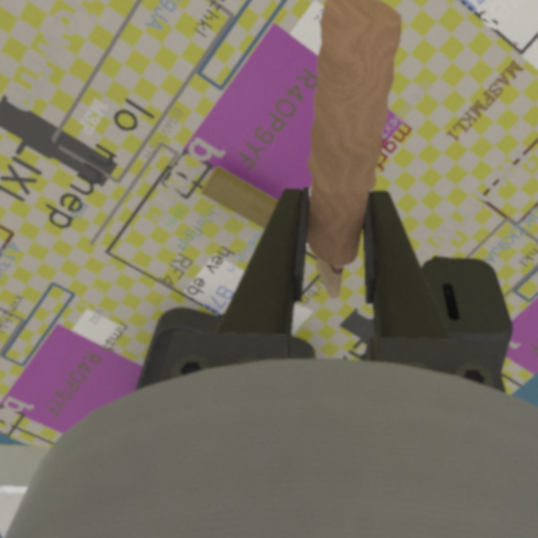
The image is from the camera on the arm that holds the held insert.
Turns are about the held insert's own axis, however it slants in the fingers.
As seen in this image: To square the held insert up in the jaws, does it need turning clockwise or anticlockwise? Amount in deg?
clockwise, 21°
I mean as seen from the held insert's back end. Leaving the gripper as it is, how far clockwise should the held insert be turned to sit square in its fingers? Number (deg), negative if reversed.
+21
